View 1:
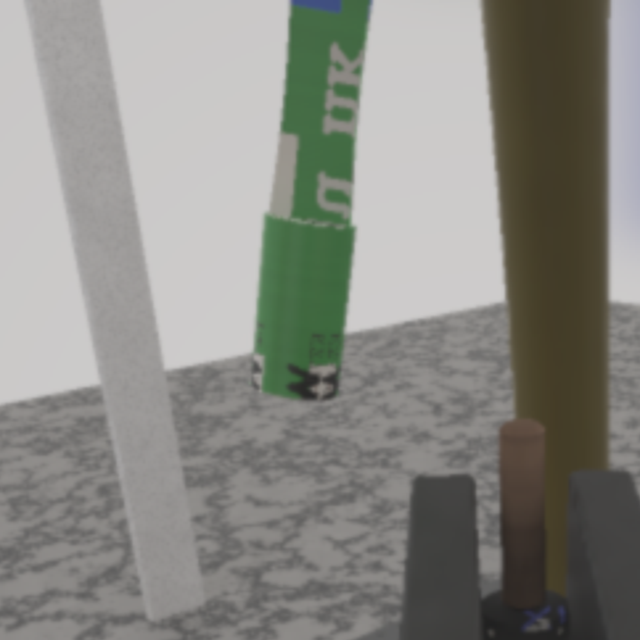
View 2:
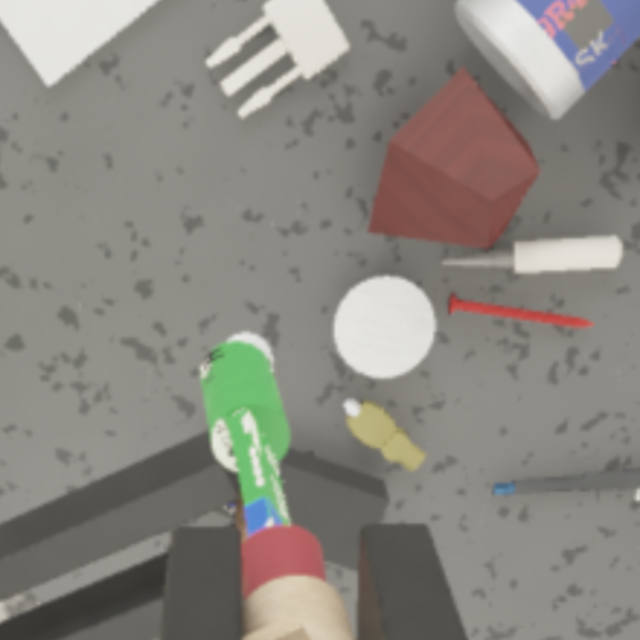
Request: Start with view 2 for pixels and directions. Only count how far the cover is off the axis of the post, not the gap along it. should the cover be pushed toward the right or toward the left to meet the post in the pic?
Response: toward the right
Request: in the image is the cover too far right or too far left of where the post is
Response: too far left
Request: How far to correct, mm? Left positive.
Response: -2 mm
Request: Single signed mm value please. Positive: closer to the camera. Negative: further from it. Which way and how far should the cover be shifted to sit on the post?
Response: -31
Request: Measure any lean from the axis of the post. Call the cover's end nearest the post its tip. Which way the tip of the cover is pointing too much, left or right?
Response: It points too much to the left.
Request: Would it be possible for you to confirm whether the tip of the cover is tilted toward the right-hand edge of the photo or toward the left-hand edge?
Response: It is tilted toward the left-hand edge.
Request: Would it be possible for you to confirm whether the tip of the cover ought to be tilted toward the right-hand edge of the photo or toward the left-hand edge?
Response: It ought to be tilted toward the right-hand edge.
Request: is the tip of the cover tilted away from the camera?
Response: no
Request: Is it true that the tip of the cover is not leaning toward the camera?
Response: No
